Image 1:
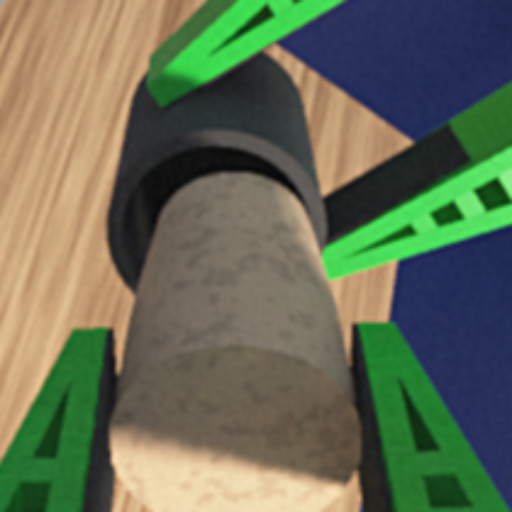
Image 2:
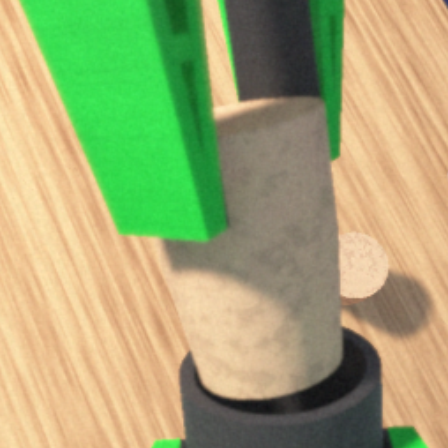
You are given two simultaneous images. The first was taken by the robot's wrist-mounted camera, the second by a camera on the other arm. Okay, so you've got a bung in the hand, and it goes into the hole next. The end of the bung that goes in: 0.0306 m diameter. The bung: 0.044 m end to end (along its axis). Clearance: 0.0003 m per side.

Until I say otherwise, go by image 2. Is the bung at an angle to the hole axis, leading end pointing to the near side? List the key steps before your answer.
Leading end at [271, 361]
30 mm back along its center line: [240, 199]
If it were straight, that would be at [261, 201]
The difference has a component of 4.9 px to the far side
At about 2.01 px/mm, that's 4.9 / 2.01 = 2.4 mm
Its tail end leans asin(2.4 / 30) = 5° that way, so its leading end points to the near side
Final answer: Yes

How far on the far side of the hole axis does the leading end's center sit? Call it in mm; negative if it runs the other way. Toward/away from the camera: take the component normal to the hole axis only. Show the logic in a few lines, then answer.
Image 2: leading end at [271, 361], hole at [279, 364]
Image 1: leading end at [233, 238], hole at [215, 232]
Let g be the gap along the axis, d the offset away from image 2's camera, and s the offset to the right in image 2
s ≈ -1.5 mm
In image 2 it looks 0.6 mm out along the axis: 0.86 g + 0.52 d = 0.6
In image 1 it looks 2.9 mm across the axis (right is positive): -0.83 d - 0.55 s = 2.9
Solving: g = 2.2 mm, d = -2.5 mm
Final answer: -2.5

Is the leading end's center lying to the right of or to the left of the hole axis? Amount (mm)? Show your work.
Leading end at [271, 361], hole at [279, 364]
Gap along the axis ≈ 2.2 mm
Pushed straight in, it lands at [272, 372]
Its miss has a component of 8.3 px left
Scale that way ≈ 5.6 px/mm
Offset = 8.3 / 5.6 = 1.5 mm
Final answer: Left, 1.5 mm

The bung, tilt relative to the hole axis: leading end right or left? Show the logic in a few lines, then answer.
Leading end at [271, 361]
30 mm back along its center line: [240, 199]
If it were straight, that would be at [261, 201]
The difference has a component of 20.4 px left
At about 6.04 px/mm, that's 20.4 / 6.04 = 3.4 mm
Its tail end leans asin(3.4 / 30) = 7° that way, so its leading end points right
Final answer: Right

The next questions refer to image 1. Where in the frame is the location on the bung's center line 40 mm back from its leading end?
[234, 421]

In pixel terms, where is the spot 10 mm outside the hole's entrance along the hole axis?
[215, 262]

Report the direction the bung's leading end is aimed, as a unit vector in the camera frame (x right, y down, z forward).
[0.02, -0.43, 0.90]

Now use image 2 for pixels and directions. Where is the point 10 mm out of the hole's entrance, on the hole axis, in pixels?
[276, 315]

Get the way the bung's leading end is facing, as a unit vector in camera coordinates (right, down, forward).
[0.17, 0.95, 0.24]

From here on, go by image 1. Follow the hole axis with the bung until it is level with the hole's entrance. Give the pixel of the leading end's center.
[233, 231]

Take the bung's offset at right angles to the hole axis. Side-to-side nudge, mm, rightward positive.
-2.9 mm

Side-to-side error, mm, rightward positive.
2.9 mm
